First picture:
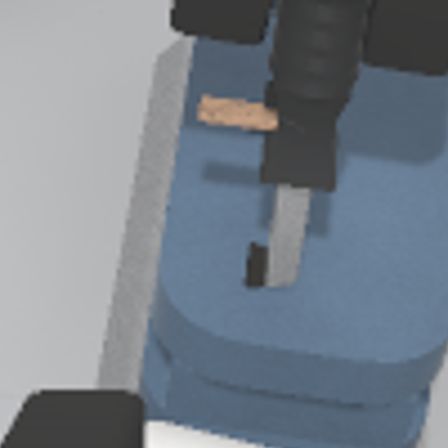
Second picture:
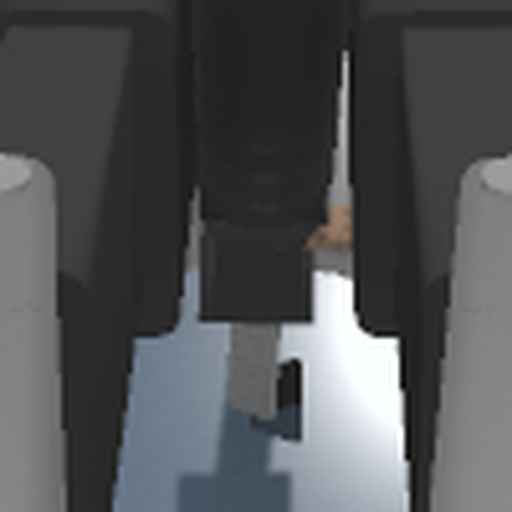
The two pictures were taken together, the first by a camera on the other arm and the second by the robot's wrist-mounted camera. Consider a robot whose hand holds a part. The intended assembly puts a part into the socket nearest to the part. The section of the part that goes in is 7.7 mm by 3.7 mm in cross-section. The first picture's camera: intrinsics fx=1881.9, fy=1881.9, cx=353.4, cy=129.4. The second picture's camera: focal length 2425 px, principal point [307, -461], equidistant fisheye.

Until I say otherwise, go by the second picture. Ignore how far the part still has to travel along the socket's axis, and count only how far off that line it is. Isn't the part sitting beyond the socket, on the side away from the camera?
Yes
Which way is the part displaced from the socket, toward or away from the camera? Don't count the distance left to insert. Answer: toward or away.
away
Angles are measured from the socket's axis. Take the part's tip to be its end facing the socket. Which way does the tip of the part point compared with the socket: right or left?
Left
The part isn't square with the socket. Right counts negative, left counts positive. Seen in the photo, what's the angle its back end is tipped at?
-2°
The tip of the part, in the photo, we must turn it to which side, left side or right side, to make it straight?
right
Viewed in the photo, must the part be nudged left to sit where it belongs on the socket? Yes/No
No
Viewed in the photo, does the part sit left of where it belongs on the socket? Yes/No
Yes
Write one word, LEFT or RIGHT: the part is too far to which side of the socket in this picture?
LEFT
